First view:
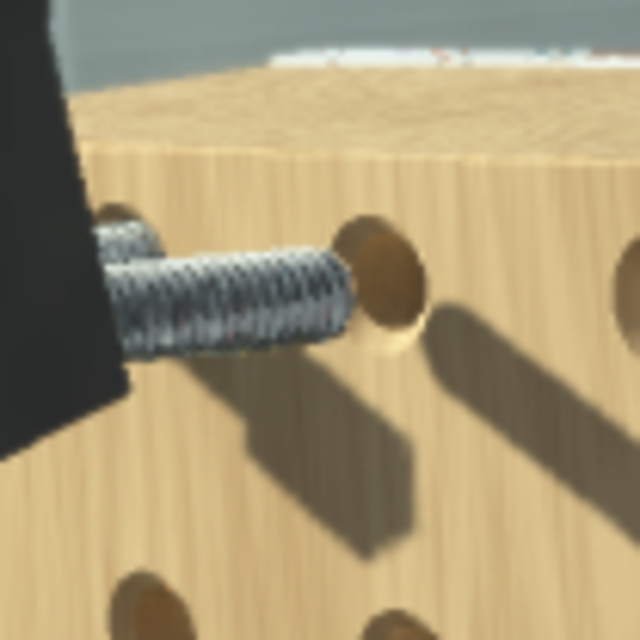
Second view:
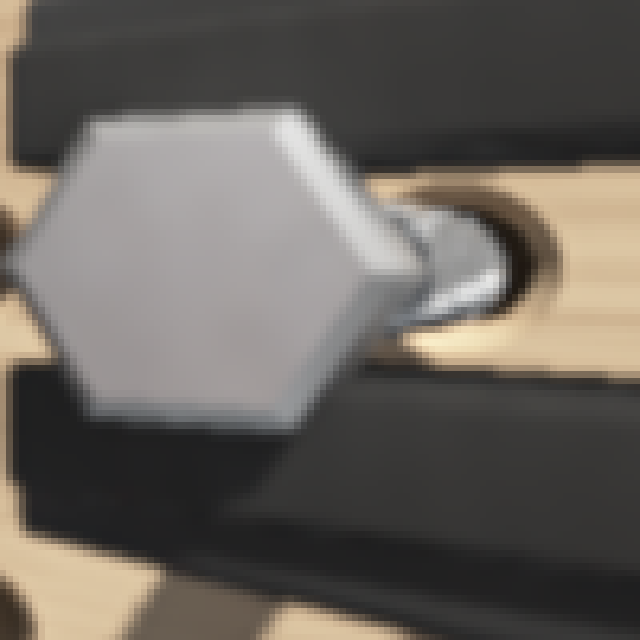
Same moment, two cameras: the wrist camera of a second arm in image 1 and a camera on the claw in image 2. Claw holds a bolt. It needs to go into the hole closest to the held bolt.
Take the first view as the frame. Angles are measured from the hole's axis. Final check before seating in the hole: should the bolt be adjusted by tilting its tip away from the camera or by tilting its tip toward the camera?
It should be adjusted by tilting its tip 2° away from the camera.

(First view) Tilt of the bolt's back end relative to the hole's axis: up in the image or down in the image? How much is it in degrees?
up, 5 degrees

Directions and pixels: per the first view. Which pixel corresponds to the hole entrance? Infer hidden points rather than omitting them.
[376, 284]

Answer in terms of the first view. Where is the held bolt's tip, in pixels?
[325, 294]

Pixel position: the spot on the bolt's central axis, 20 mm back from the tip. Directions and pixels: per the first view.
[133, 313]

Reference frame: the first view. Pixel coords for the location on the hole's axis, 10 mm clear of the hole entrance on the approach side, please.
[289, 302]

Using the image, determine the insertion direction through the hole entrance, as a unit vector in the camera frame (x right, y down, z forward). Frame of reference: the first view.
[0.78, -0.10, 0.62]

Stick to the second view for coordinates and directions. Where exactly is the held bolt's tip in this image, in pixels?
[427, 270]

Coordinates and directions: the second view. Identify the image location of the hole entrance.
[451, 267]

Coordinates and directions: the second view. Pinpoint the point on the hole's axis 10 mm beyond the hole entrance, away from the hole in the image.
[409, 273]

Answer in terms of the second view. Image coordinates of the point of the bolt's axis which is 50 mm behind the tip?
[207, 269]

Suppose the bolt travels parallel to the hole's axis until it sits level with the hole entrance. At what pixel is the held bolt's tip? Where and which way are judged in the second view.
[451, 266]

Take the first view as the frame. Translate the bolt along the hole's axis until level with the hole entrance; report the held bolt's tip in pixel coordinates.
[376, 284]
